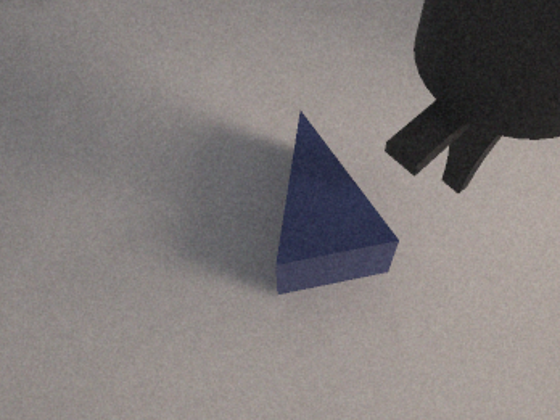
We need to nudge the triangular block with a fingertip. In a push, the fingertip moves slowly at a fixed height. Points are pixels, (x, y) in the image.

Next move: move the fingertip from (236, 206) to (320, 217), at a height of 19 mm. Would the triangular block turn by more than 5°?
No.
